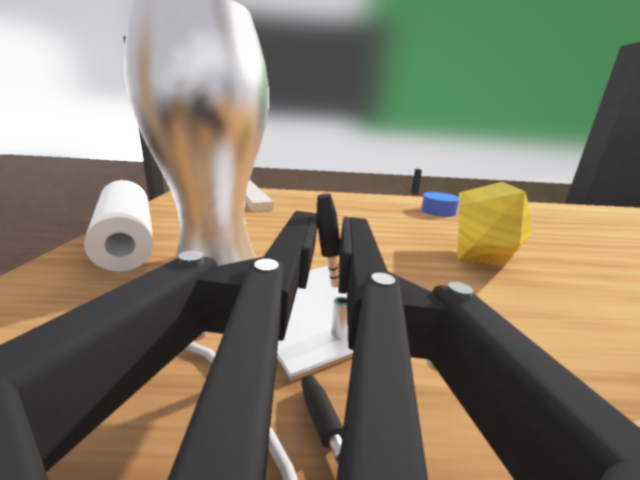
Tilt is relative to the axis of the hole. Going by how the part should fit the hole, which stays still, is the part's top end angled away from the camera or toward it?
The top end is angled 4 degrees toward the camera.

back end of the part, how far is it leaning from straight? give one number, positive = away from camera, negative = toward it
-4°

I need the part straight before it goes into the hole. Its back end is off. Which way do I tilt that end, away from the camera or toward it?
Away from the camera.

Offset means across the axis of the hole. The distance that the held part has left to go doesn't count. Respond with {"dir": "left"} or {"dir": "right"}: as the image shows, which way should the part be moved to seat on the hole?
{"dir": "right"}

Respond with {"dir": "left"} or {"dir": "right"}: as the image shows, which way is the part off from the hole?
{"dir": "left"}

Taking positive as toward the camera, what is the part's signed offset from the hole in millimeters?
+2.2 mm

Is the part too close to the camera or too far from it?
Too close

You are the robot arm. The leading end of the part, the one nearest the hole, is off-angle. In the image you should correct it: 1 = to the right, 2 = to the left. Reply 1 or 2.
2

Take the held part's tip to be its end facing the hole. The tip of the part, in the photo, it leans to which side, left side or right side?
right
